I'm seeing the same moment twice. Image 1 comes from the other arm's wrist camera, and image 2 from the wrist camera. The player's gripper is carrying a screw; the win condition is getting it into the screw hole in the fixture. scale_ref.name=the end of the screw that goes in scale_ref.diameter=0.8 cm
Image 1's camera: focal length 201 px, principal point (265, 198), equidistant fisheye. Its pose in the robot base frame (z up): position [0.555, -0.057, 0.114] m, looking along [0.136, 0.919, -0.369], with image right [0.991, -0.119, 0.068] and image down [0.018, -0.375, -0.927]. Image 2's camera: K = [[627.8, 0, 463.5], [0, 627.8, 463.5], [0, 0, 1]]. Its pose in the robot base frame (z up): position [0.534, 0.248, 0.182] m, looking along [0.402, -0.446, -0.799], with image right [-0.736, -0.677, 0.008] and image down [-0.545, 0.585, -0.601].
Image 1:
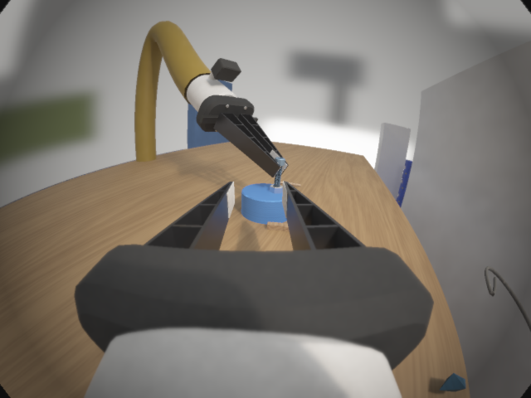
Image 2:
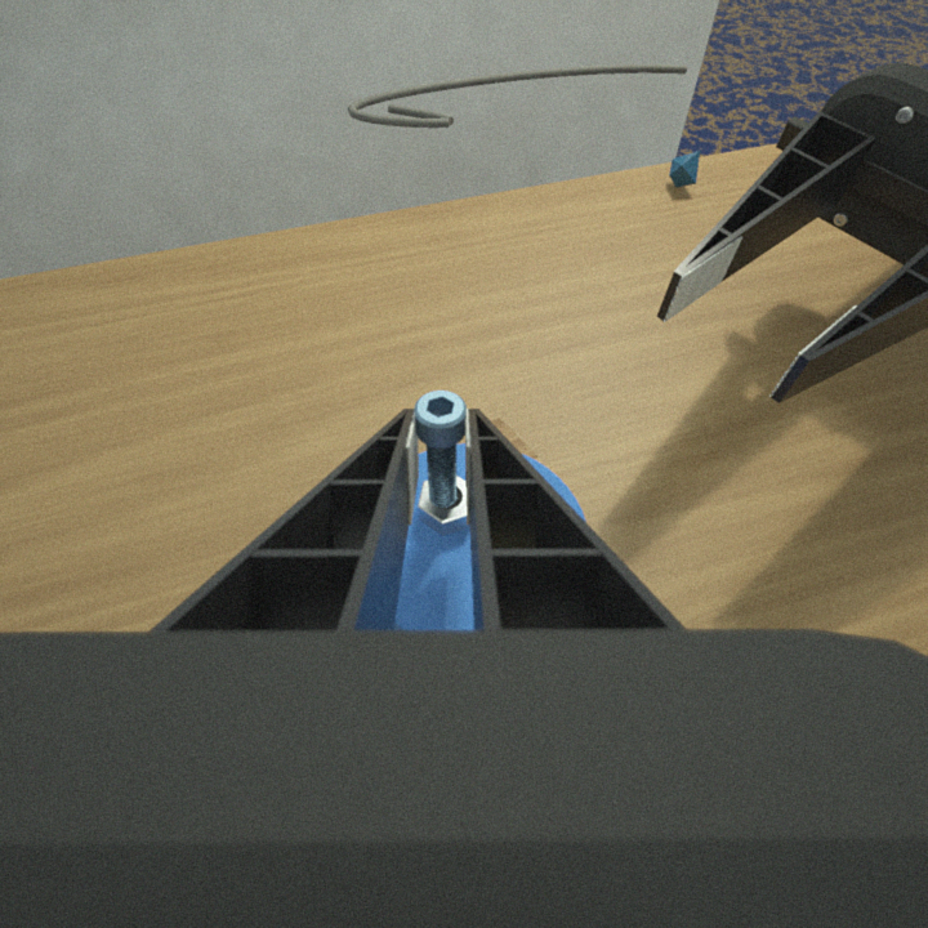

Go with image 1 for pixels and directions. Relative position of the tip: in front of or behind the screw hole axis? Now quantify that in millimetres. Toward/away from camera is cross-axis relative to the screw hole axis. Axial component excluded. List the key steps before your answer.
Image 1: tip at (276, 185), screw hole at (276, 186)
Image 2: tip at (442, 496), screw hole at (447, 496)
Let g be the gap along the axis, d the offset away from image 1's camera, and s the offset to the right in image 1
s ≈ 0.4 mm
In image 1 it looks 0.7 mm out along the axis: 0.95 g + 0.31 d = 0.7
In image 2 it looks -1.2 mm across the axis (right is positive): -0.83 d - 0.56 s = -1.2
Solving: g = 0.4 mm, d = 1.2 mm
=> behind, 1.2 mm
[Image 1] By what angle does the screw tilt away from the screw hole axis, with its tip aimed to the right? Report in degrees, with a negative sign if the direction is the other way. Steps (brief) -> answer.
Tip at (276, 185)
30 mm back along its center line: (279, 162)
If it were straight, that would be at (278, 162)
The difference has a component of 0.9 px to the right
At about 0.83 px/mm, that's 0.9 / 0.83 = 1.1 mm
Its rear end leans asin(1.1 / 30) = 2° that way, so its tip points to the left
=> -2
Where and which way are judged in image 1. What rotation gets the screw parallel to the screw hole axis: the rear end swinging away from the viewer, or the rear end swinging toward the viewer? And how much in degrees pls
away, 2 deg
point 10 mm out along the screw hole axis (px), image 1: (277, 178)
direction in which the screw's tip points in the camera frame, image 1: [-0.10, 0.91, 0.40]
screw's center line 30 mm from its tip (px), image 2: (440, 422)
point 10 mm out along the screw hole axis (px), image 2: (446, 475)
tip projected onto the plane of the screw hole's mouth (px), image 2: (442, 497)
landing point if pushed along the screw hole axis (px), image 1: (276, 185)
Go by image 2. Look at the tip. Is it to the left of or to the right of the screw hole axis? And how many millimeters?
left, 1.2 mm
